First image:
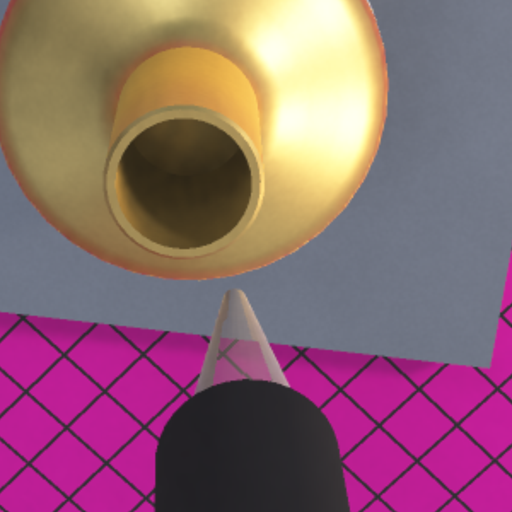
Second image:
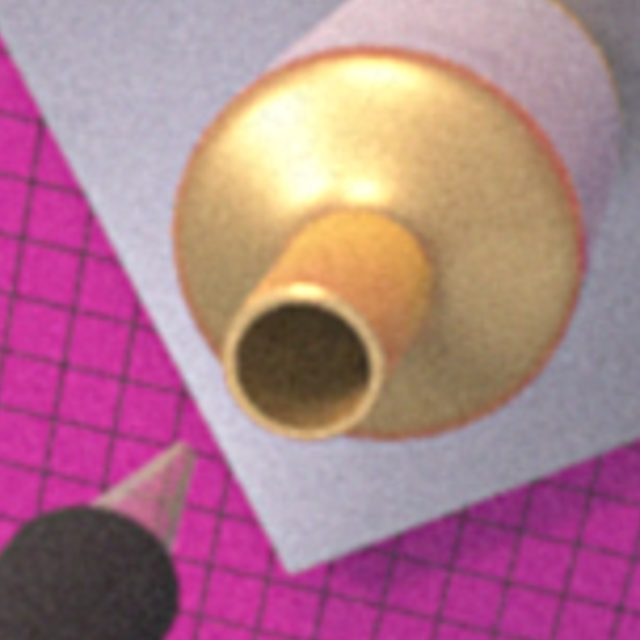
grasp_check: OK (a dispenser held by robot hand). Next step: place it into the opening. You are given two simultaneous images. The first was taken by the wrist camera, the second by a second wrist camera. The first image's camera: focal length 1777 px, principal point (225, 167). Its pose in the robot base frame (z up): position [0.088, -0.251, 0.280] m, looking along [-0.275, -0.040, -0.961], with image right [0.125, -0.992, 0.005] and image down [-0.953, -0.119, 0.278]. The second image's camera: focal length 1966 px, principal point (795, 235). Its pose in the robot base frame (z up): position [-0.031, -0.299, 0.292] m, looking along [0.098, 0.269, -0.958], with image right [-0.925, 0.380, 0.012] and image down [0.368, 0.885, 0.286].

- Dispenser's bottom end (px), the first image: (234, 299)
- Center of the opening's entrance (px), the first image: (183, 184)
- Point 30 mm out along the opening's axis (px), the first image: (177, 288)
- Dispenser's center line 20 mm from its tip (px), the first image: (243, 413)
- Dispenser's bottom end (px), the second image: (183, 454)
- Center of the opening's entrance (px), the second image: (302, 366)
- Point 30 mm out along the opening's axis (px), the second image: (220, 492)
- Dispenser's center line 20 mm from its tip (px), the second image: (116, 550)
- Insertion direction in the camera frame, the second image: [-0.01, -0.29, 0.96]
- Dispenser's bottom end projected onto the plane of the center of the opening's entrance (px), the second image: (277, 325)
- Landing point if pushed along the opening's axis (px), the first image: (231, 186)
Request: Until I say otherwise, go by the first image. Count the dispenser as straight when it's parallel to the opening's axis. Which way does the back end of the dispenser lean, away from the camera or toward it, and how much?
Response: Away from the camera, 4 degrees.
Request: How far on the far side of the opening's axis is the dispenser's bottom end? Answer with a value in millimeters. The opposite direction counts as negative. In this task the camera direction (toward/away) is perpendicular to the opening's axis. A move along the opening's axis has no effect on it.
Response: 0.2
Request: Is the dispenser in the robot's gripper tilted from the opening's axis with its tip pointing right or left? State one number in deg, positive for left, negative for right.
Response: 1
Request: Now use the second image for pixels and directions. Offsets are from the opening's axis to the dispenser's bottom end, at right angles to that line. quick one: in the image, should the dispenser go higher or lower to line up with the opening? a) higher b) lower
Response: b
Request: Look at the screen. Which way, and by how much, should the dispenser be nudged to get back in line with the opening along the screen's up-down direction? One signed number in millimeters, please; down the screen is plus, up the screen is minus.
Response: +4.2 mm
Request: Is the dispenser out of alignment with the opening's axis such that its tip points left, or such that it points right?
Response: Left
